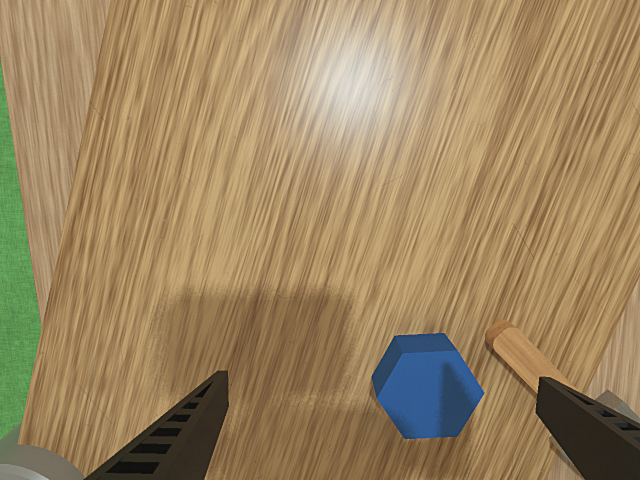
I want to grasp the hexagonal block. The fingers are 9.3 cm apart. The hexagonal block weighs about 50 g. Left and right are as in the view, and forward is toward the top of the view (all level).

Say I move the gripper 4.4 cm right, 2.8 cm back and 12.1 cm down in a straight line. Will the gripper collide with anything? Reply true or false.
true
